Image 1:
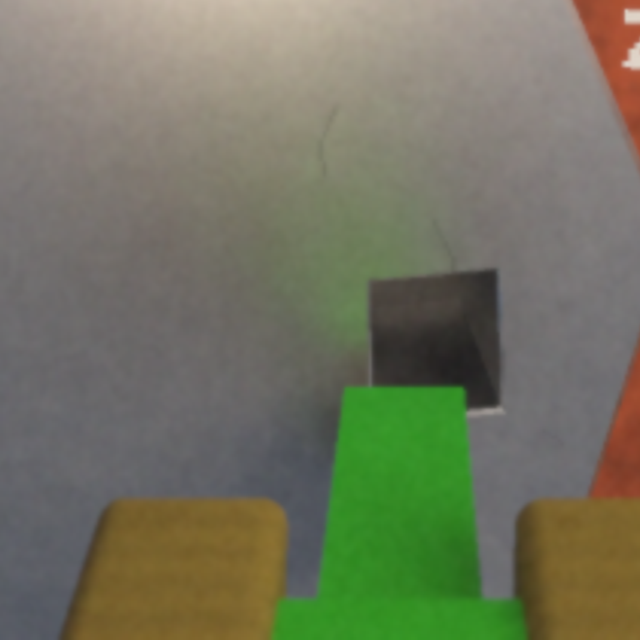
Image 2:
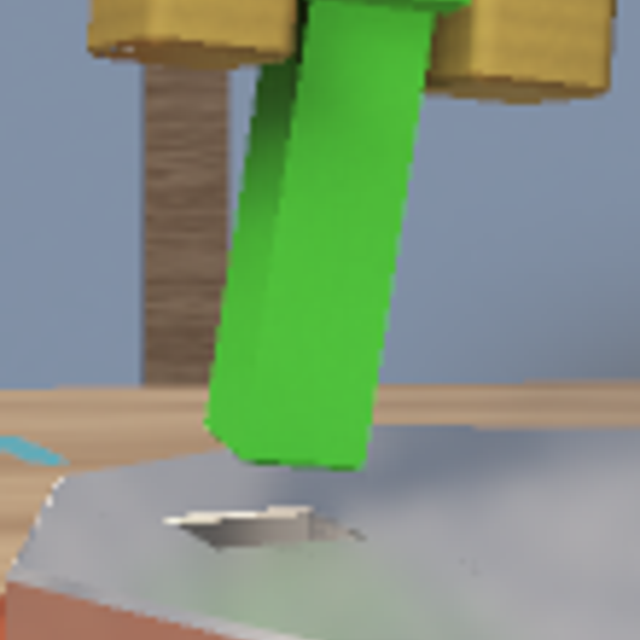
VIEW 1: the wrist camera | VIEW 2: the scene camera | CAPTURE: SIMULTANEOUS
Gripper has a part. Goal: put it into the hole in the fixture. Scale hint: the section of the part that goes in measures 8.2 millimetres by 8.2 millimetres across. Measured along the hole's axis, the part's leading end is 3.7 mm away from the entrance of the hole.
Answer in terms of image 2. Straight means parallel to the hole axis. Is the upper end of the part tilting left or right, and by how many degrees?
Right, 9 degrees
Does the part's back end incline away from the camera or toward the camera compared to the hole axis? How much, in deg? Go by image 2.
2° toward
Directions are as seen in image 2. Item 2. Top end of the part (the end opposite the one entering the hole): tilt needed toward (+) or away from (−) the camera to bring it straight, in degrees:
-2°
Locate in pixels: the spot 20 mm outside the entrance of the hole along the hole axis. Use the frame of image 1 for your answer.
(486, 502)
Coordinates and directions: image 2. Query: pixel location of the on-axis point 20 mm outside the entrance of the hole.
(264, 207)
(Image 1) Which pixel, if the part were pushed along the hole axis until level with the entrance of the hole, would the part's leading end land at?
(396, 424)
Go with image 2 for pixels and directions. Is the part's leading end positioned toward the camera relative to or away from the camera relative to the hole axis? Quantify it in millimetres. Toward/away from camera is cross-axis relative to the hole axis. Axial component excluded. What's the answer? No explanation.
5.6 mm away
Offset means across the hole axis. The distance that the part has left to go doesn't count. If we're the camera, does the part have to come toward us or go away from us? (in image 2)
toward us
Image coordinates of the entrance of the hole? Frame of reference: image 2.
(264, 527)
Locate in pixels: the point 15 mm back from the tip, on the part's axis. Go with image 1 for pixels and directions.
(400, 565)
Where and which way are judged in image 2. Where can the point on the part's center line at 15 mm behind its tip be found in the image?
(317, 221)
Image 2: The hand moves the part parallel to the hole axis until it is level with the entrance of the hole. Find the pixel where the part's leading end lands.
(282, 509)
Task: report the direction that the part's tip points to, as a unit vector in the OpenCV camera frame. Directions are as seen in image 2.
[-0.15, 0.99, 0.07]
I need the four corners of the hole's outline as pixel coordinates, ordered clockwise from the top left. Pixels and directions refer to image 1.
(370, 283), (498, 271), (501, 408), (372, 423)
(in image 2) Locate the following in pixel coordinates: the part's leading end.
(282, 452)
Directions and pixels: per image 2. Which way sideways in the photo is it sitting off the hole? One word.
right
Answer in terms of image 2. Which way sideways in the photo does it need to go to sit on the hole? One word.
left
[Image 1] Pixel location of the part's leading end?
(403, 451)
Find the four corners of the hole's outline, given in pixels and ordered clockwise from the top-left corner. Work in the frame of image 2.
(169, 518), (308, 508), (362, 536), (218, 547)
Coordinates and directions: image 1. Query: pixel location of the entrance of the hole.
(436, 346)
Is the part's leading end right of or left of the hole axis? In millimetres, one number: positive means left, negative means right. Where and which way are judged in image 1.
+4.1
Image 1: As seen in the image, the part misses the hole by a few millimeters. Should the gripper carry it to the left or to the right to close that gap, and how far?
To the right, 4.1 mm
